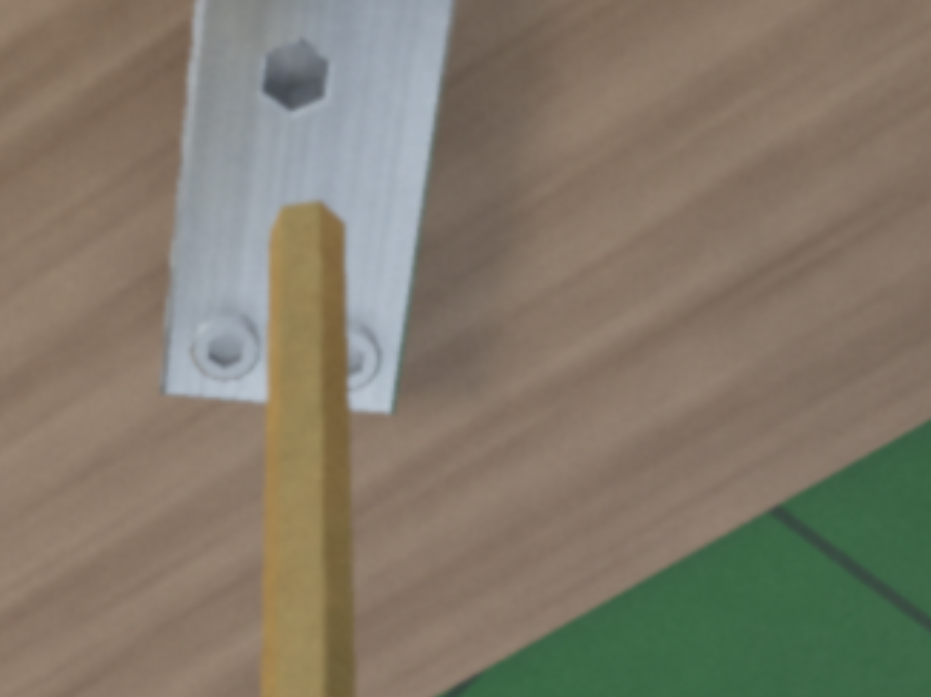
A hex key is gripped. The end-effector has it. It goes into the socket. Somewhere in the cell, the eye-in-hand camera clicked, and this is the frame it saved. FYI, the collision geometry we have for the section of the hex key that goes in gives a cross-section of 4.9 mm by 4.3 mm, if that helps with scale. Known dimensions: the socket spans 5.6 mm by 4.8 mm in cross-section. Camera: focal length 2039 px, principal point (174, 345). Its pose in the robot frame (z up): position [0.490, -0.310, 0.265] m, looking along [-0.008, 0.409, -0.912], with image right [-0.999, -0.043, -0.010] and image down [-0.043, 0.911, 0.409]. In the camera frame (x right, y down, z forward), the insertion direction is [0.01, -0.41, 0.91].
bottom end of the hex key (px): (307, 224)
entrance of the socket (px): (295, 78)
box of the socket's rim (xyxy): [262, 45, 329, 111]
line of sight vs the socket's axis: 16.9°
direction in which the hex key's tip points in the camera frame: [0.04, -0.70, 0.71]
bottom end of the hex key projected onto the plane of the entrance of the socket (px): (289, 96)
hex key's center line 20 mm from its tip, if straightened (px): (324, 353)

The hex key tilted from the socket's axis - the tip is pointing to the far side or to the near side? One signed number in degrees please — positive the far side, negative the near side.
-19.9

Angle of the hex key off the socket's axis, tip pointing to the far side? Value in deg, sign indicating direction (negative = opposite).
-19.9

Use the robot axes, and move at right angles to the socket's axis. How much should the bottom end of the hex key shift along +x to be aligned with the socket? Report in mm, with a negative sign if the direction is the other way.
-0.4

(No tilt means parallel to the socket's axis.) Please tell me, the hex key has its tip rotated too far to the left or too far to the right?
Too far to the right.

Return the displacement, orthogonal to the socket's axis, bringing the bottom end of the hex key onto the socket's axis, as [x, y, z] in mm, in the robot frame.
[-0.4, -1.4, 0.0]

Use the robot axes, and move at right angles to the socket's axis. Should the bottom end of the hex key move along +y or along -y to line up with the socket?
-y

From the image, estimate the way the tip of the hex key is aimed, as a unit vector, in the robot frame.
[-0.02, -0.35, -0.94]

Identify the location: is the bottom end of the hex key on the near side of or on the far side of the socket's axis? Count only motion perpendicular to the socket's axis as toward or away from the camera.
far side

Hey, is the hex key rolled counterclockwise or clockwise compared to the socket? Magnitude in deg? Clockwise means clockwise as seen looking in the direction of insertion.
12.2° clockwise

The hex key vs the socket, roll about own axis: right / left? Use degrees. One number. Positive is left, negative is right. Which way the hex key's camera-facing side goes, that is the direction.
-12.2
